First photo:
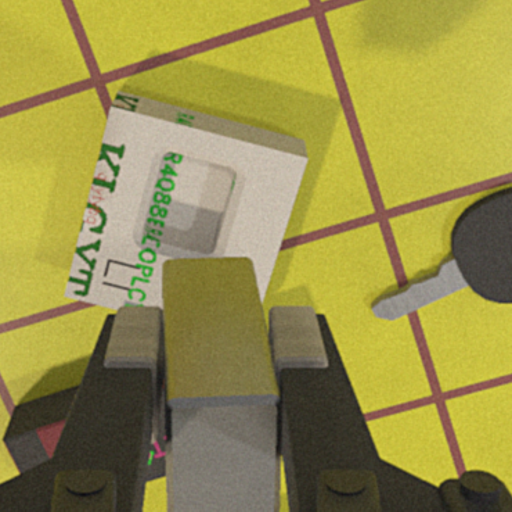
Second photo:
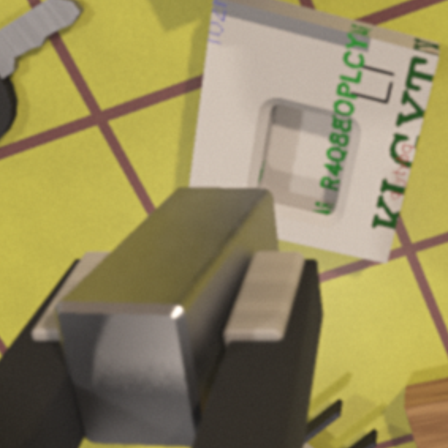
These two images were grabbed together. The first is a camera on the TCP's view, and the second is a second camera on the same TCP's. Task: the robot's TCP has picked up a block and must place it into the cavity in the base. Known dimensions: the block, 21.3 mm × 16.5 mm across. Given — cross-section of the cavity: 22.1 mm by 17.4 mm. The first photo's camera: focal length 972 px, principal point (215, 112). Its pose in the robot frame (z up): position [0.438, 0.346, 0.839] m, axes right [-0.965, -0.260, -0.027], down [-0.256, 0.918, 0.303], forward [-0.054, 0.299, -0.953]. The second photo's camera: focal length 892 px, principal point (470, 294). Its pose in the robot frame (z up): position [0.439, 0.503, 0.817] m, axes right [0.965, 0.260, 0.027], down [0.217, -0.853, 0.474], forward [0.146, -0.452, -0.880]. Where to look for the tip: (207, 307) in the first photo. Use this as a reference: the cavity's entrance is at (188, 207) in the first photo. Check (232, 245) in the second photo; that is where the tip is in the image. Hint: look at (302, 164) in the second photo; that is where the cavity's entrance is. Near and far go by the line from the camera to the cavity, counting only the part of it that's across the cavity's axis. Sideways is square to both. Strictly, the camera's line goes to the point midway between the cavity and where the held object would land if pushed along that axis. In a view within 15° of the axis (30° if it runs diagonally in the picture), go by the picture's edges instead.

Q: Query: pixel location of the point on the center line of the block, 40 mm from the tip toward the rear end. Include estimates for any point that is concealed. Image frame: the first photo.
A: (222, 450)
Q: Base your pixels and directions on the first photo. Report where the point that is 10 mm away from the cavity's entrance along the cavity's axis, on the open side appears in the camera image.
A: (186, 226)
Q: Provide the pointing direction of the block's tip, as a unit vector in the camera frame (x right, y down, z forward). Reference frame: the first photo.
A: [-0.06, -0.33, 0.94]
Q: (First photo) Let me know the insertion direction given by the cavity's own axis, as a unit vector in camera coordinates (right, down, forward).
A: [0.03, -0.30, 0.95]
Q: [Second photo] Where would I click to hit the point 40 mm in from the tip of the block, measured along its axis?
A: (138, 369)
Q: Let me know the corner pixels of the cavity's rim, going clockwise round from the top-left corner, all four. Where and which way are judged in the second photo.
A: (269, 104), (353, 125), (333, 220), (253, 202)
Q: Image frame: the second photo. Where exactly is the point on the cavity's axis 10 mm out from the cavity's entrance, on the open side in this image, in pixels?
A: (295, 181)
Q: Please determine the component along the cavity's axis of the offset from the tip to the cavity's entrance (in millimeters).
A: 42.7 mm
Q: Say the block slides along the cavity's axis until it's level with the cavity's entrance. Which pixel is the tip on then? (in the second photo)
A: (274, 159)
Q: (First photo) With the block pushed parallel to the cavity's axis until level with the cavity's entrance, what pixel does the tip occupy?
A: (214, 213)
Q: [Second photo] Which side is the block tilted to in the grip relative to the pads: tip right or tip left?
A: right
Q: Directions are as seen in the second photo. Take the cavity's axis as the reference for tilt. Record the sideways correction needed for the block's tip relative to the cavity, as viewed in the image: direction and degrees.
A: Left, 5°
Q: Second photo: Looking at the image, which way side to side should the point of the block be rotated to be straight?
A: Left
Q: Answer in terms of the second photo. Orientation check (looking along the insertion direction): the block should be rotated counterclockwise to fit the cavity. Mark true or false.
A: False
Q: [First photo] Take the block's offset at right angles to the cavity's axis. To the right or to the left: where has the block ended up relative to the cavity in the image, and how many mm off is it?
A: To the right, 5.9 mm
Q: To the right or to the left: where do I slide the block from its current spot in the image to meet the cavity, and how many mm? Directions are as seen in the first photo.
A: To the left, 5.9 mm
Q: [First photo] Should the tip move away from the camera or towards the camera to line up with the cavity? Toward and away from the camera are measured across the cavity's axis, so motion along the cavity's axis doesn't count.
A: towards
